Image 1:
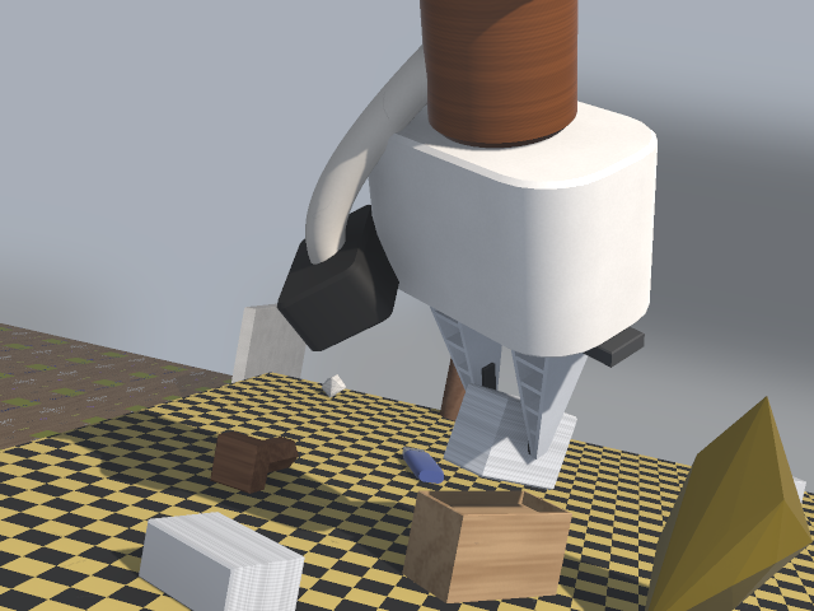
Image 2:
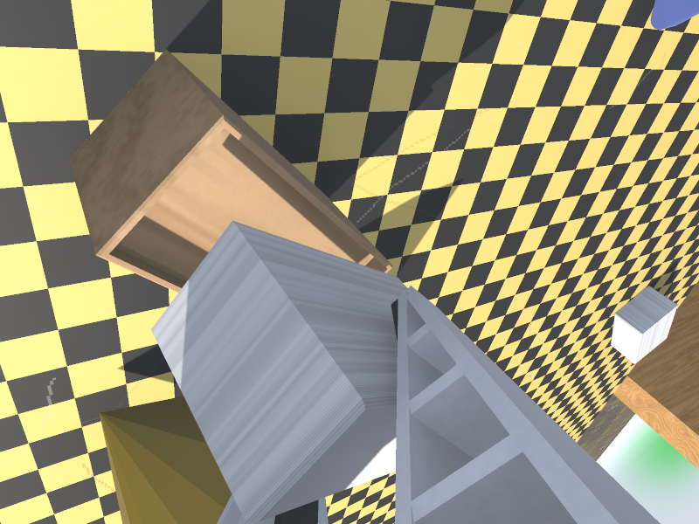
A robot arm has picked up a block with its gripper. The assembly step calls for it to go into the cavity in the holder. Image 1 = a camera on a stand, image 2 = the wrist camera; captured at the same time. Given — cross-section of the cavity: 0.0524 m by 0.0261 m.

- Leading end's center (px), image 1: (499, 475)
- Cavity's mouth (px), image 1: (496, 501)
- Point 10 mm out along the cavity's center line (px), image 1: (501, 476)
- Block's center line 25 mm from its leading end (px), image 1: (520, 413)
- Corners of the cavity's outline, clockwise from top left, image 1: (422, 491), (524, 491), (567, 512), (464, 513)
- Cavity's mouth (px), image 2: (276, 262)
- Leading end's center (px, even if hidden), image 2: (295, 295)
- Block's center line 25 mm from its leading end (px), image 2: (381, 410)
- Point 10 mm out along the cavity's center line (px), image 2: (298, 295)
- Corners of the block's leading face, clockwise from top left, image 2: (230, 222), (390, 276), (335, 339), (156, 322)
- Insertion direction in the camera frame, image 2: [-0.50, -0.58, 0.65]
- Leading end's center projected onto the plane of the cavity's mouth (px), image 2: (272, 260)
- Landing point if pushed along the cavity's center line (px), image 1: (493, 501)
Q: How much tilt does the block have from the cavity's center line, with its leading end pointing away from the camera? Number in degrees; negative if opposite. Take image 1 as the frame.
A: -6
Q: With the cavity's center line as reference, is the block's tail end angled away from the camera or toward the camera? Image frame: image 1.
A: Away
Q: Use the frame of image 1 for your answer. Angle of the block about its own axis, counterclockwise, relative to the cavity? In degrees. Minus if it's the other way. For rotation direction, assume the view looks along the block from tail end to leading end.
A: 10
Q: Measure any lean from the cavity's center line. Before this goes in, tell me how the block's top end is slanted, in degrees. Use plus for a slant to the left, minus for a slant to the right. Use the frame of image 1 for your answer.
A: -8°
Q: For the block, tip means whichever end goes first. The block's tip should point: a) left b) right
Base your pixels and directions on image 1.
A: b
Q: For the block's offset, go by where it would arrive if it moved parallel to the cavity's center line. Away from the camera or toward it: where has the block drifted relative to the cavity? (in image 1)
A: Toward it
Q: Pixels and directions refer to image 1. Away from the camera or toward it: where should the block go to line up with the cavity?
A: Away from it
